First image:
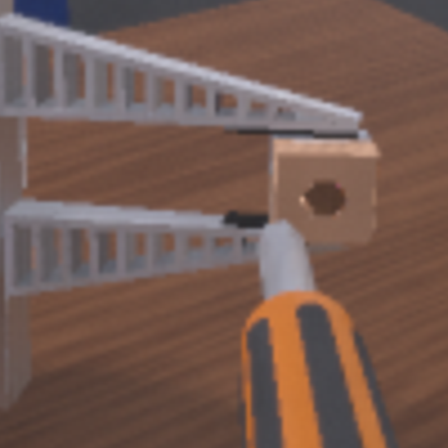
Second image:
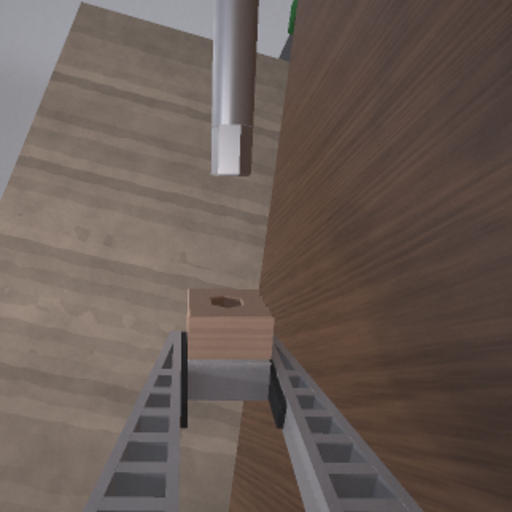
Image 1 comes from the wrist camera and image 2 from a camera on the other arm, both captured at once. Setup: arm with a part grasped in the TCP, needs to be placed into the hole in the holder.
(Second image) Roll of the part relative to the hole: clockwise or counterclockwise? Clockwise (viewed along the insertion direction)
Counterclockwise
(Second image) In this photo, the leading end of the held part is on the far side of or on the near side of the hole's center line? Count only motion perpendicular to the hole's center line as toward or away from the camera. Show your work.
The second image: leading end at x=230, y=176, hole at x=226, y=301
The first image: leading end at x=279, y=240, hole at x=324, y=200
Let g be the gap along the axis, d the offset away from the second image's camera, and s the offset to the right in the second image
s ≈ -0.2 mm
In the second image it looks 27.2 mm out along the axis: 0.94 g + 0.34 d = 27.2
In the first image it looks -10.4 mm across the axis (right is positive): 0.89 d - 0.46 s = -10.4
Solving: g = 33.2 mm, d = -11.8 mm
Answer: Near side
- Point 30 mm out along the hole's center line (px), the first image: x=339, y=244
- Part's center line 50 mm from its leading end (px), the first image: x=299, y=347
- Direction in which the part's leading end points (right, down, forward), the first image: [-0.01, -0.38, 0.93]
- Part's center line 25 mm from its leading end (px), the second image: x=234, y=46
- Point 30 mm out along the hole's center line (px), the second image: x=231, y=188
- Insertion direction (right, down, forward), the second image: [-0.01, 0.96, 0.27]
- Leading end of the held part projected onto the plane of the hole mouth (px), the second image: x=224, y=317
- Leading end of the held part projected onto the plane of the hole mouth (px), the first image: x=271, y=191
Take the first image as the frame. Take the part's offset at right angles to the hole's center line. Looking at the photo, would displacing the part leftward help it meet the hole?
No
